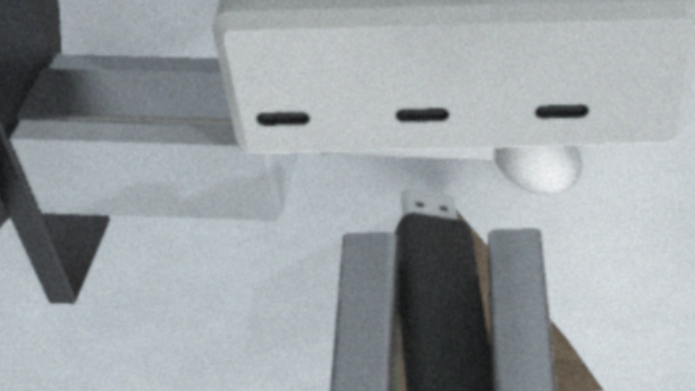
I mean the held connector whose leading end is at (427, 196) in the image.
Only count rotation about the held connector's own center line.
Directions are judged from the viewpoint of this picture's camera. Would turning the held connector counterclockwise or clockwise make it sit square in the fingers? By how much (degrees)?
20° counterclockwise
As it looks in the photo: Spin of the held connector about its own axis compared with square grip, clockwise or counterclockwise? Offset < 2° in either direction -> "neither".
Clockwise
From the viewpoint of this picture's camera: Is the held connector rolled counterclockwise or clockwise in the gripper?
Clockwise
